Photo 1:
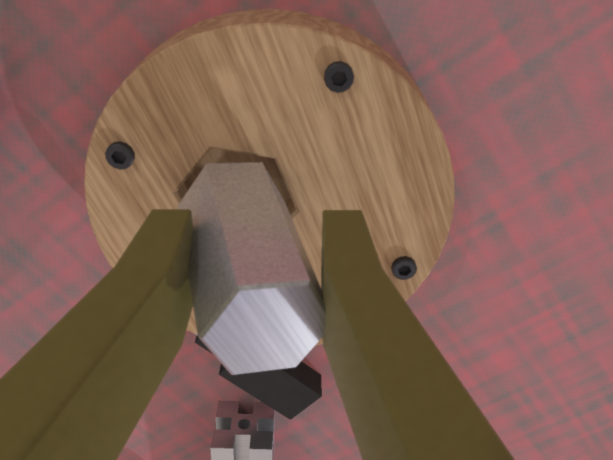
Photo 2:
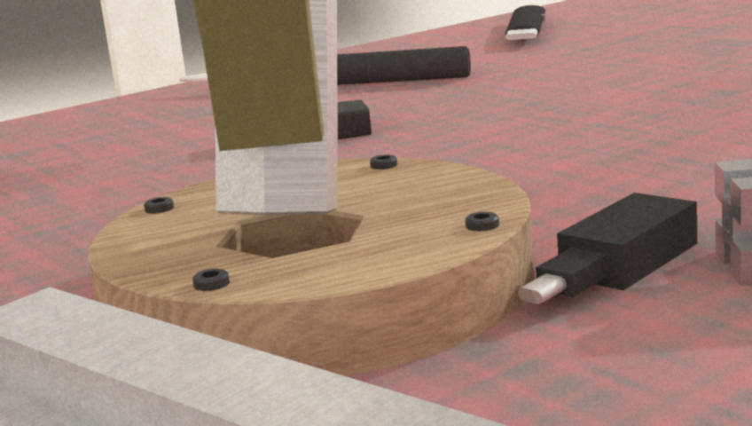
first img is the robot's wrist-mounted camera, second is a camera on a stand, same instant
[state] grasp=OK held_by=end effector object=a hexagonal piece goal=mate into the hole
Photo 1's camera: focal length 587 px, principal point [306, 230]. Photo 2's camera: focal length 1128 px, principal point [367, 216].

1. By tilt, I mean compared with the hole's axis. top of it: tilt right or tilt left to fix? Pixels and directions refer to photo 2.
left

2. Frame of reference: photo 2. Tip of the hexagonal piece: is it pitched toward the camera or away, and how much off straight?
Toward, 14.3°

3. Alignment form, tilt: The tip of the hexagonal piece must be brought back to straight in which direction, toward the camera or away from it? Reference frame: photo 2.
The tip must be brought back 14.3° away from the camera.

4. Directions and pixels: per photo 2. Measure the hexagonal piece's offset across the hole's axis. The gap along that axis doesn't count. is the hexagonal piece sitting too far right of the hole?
no

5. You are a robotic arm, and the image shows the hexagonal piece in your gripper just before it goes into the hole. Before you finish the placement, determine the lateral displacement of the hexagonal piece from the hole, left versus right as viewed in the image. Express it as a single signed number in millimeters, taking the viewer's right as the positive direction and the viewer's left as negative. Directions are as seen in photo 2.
-2 mm

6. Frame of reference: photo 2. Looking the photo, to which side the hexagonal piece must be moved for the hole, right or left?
Right
